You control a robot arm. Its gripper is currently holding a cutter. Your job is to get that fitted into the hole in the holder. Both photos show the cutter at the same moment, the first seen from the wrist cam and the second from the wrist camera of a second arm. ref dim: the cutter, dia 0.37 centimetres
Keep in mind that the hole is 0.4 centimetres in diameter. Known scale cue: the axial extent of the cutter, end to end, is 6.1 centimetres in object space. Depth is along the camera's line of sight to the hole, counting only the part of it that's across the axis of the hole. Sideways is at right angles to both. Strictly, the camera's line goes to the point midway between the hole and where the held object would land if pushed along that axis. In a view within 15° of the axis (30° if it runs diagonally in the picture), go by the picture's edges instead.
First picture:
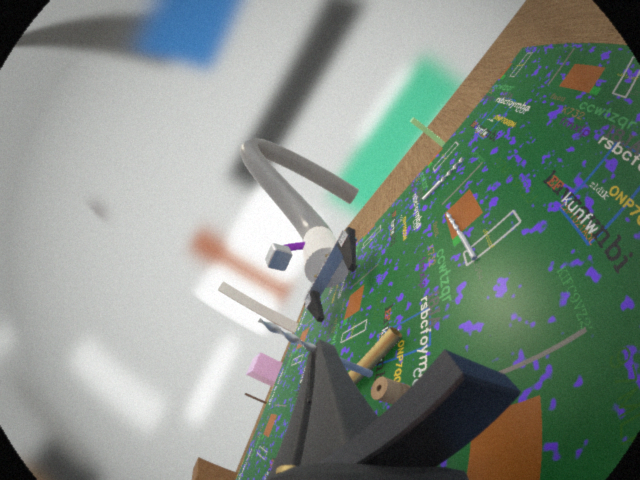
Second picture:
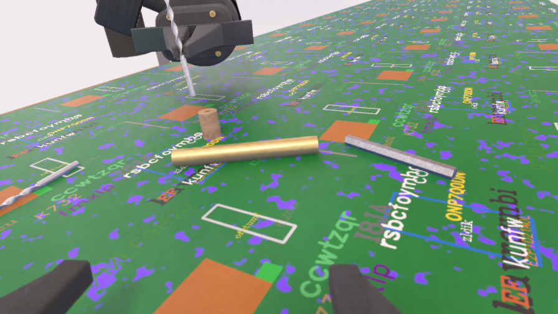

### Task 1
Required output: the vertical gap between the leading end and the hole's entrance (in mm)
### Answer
11.5 mm
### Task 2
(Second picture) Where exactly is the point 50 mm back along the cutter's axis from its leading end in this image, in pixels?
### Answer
(171, 17)
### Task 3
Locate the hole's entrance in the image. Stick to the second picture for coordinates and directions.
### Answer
(207, 111)
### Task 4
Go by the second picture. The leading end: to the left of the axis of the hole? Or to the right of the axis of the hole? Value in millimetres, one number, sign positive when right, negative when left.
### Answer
-7.1
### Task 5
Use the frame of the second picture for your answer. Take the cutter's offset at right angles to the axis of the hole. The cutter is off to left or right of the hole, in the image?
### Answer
Left
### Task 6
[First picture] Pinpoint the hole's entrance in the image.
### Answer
(378, 388)
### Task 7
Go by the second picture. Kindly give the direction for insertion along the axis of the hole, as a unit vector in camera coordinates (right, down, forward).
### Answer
[0.09, 0.88, 0.46]
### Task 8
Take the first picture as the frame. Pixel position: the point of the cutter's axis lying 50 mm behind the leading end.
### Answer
(281, 332)
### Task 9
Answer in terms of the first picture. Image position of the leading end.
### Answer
(370, 374)
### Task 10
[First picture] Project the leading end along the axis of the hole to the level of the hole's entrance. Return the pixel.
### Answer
(387, 380)
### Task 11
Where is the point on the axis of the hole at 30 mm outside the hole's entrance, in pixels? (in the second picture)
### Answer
(198, 68)
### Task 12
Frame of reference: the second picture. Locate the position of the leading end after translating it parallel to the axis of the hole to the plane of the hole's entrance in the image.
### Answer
(196, 112)
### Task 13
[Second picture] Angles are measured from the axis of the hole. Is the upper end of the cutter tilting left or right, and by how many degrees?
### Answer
Left, 3 degrees
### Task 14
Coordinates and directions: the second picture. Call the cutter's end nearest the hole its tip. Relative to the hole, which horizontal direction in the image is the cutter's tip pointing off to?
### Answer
Right
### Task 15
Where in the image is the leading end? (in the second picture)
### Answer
(193, 96)
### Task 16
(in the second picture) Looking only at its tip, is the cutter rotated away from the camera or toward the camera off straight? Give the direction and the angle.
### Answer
Toward the camera, 5°
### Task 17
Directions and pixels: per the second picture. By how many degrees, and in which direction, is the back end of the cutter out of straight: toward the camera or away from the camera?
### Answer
5°, away from the camera
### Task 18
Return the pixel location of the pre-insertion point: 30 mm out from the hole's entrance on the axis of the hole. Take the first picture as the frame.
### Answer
(331, 370)
